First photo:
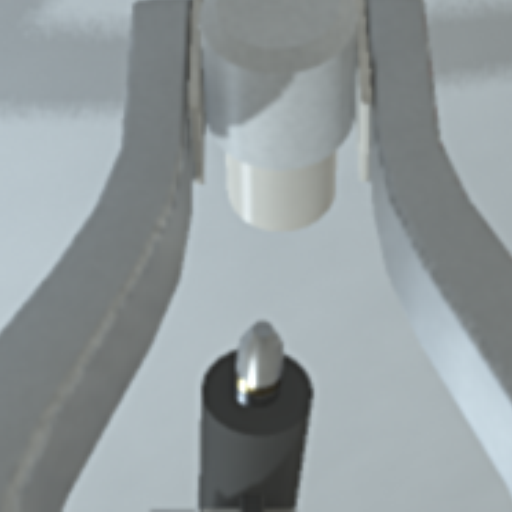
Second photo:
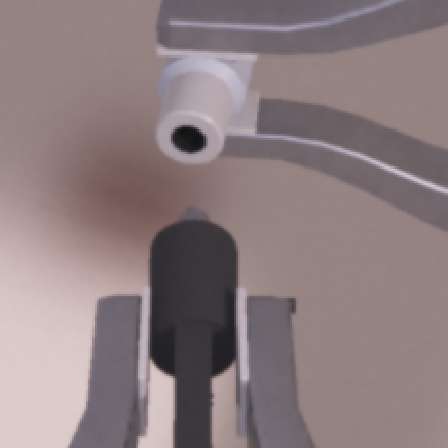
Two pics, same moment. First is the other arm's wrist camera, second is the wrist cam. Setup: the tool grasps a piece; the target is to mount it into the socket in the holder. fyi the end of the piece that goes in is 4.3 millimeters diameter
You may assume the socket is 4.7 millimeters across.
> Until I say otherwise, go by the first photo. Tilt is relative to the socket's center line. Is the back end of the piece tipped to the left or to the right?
left
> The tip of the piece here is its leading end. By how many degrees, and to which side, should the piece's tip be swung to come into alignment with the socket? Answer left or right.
5 degrees, left
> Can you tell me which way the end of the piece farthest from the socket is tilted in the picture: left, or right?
Left
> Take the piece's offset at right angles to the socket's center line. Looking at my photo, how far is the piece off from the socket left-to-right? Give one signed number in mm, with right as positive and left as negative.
-2 mm
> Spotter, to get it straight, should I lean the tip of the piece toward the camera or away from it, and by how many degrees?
Toward the camera, 9°
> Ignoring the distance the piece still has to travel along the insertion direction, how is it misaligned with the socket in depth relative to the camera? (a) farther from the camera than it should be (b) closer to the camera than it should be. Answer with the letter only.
b
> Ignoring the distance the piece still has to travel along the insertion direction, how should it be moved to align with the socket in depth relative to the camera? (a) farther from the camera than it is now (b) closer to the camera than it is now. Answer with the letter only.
a
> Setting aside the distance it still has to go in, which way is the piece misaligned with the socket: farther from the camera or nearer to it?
Nearer
